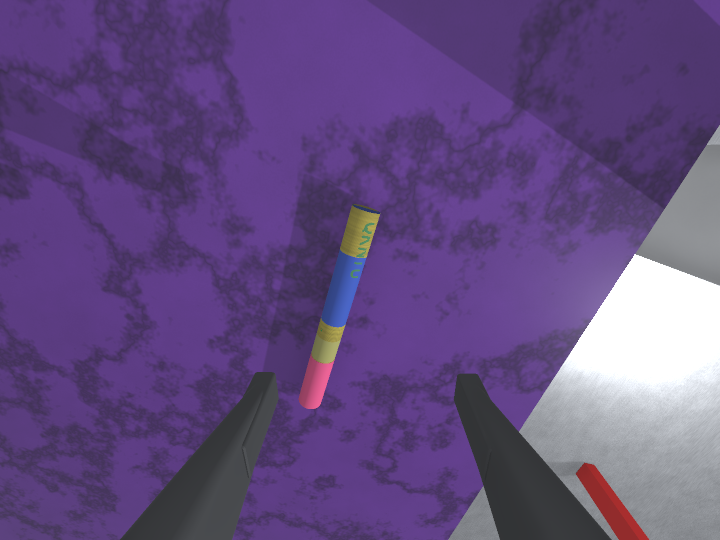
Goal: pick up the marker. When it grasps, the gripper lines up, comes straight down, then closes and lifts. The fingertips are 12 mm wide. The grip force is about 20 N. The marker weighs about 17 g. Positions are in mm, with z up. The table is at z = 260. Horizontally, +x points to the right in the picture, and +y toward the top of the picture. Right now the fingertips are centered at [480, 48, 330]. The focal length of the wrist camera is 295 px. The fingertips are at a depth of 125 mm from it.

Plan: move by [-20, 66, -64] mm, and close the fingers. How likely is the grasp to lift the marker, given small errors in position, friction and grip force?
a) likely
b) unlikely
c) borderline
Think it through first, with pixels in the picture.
Open fingertips: [262, 204] and [399, 203]
Their height above the table: 7 mm
Way in: clear.
The fingers overlap it by 9 mm from their tips.
Width at the pads: 15 mm
Once gripped, the pads press on it head-on.
Weight: about 17 g
Center of mass: [334, 317], 69 mm horizontally from the middle of where it's gripped
The pads can hold that.
Answer: a
